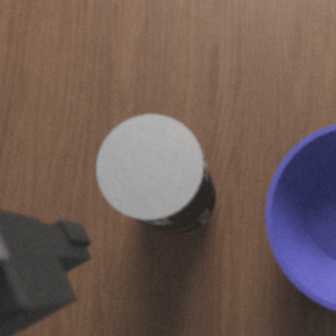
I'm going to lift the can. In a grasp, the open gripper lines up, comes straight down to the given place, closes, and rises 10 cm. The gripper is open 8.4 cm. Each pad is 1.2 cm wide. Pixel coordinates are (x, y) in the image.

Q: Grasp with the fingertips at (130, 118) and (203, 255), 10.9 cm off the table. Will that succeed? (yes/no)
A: yes
